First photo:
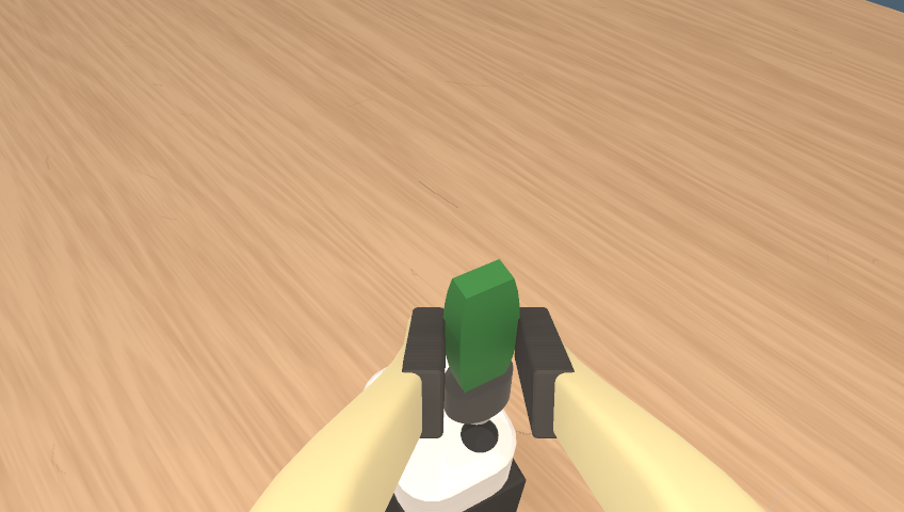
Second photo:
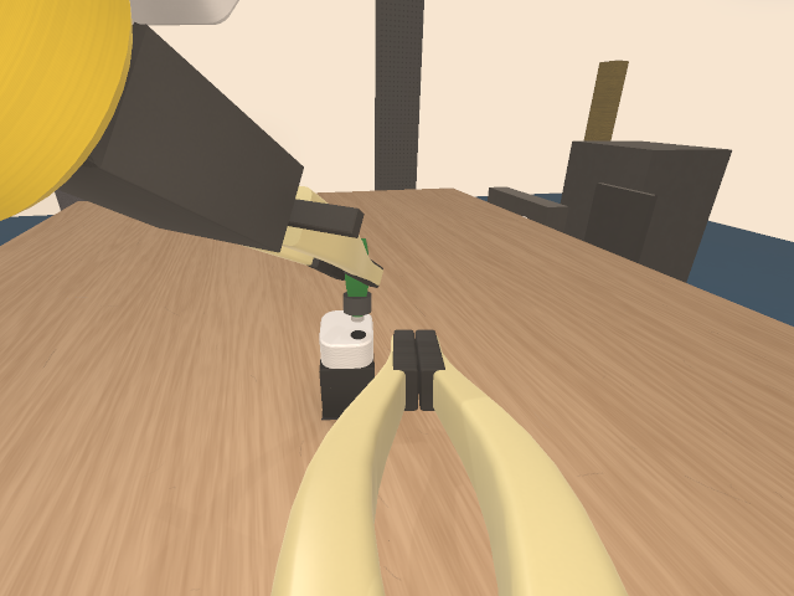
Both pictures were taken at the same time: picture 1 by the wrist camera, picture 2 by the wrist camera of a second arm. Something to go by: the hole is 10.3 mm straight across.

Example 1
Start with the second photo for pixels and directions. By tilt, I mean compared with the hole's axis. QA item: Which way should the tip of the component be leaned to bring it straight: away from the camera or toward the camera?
The tip should be leaned 4° away from the camera.

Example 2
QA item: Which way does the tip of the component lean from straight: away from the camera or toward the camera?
The tip leans 4° toward the camera.

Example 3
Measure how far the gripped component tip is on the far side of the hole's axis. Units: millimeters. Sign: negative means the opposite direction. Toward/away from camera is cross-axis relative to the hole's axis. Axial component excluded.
2.5

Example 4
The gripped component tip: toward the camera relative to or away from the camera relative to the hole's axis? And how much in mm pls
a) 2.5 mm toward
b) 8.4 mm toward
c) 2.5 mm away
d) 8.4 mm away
c

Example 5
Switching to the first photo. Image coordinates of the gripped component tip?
[476, 410]

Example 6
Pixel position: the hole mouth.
[479, 434]

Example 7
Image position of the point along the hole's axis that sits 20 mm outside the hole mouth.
[483, 402]

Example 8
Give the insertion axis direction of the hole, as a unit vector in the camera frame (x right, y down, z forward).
[-0.02, 0.62, 0.79]

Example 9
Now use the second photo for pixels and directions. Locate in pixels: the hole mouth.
[358, 334]

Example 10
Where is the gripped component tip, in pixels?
[357, 319]

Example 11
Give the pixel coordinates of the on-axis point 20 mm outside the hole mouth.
[357, 310]

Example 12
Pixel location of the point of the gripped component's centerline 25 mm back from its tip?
[357, 285]

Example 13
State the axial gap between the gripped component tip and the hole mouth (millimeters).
11.2 mm

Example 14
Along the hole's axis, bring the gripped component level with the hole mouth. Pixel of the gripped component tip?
[357, 332]

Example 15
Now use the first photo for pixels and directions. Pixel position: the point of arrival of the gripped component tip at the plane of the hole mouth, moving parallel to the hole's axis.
[474, 427]

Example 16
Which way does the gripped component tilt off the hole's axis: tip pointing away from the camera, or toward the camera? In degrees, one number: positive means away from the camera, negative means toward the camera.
-3
